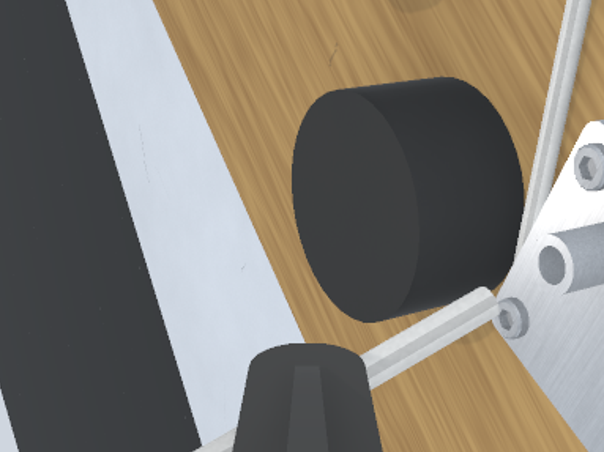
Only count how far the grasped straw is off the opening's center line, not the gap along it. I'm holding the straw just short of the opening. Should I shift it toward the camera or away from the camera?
I should shift it toward the camera.
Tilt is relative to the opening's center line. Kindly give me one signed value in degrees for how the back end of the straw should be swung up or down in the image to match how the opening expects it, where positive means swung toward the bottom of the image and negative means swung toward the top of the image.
-14.7°
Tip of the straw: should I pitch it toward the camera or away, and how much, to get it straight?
Away, 9.8°
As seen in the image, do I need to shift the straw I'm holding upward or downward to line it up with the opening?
upward
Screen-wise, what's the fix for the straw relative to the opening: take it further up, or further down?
Take it further up on the screen.
